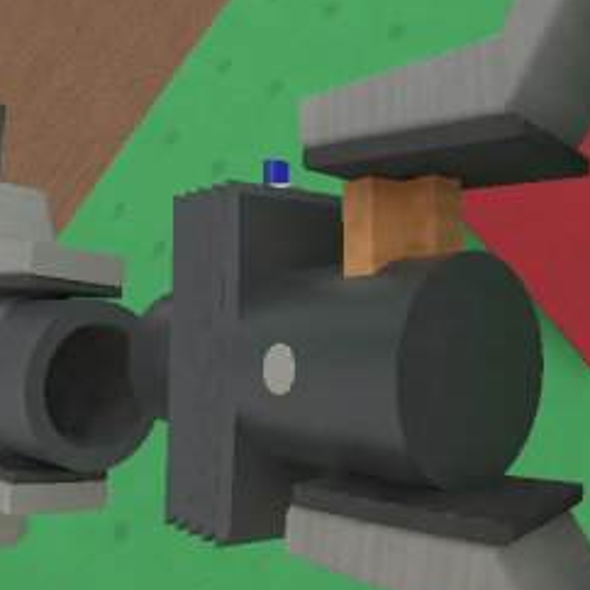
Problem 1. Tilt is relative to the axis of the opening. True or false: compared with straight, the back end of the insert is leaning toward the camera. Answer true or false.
true

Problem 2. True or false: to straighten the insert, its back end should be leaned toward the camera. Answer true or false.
false

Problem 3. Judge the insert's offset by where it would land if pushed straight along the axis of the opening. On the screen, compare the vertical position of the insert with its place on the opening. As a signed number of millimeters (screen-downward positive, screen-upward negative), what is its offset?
-6 mm

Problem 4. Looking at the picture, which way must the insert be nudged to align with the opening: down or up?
Down

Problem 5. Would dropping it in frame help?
Yes

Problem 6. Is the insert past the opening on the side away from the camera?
Yes

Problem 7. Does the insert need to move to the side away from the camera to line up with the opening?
No
